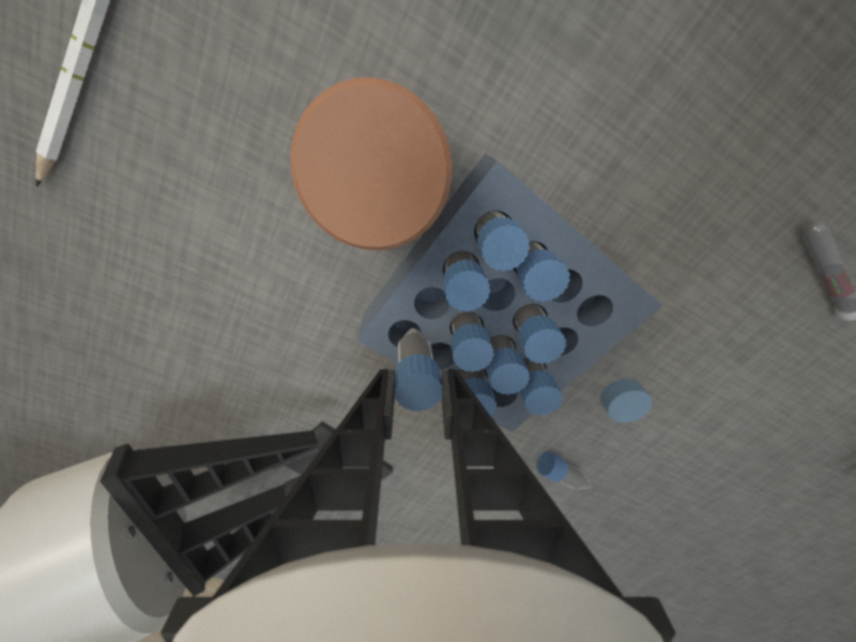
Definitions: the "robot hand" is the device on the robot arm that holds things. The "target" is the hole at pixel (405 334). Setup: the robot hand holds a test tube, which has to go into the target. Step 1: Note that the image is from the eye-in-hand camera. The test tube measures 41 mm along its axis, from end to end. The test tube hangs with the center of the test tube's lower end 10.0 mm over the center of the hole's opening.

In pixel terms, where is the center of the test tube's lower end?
(413, 331)
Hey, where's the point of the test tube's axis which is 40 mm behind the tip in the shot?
(418, 390)
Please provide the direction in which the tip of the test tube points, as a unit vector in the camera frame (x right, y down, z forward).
[-0.06, -0.49, 0.87]
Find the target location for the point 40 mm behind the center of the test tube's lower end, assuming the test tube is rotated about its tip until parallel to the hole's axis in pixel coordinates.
(411, 390)
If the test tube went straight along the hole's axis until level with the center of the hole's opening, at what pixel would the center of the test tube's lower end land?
(413, 320)
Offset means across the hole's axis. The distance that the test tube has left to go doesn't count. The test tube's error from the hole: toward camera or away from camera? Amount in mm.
Toward camera, 7.9 mm.
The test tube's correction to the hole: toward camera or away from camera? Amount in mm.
Away from camera, 7.9 mm.
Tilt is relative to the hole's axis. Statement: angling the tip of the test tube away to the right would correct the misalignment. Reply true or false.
true
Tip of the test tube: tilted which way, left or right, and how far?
3.5° to the left
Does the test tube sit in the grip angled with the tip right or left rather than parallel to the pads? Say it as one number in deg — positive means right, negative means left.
-3.5
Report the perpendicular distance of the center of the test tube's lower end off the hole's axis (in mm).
8.6 mm
